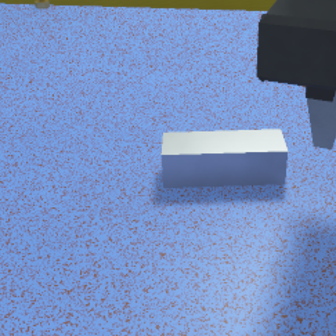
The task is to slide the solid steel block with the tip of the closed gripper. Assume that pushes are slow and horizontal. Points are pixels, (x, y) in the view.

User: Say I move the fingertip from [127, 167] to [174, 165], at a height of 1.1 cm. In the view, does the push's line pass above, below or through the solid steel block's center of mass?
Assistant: Through it

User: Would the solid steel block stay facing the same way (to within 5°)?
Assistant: Yes.
